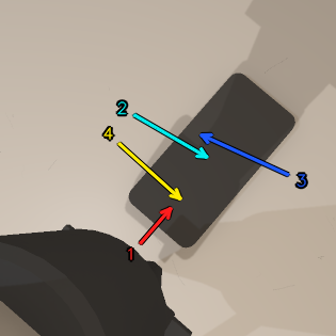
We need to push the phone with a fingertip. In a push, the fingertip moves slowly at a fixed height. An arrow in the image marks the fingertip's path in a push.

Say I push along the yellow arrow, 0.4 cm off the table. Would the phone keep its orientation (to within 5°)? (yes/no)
no
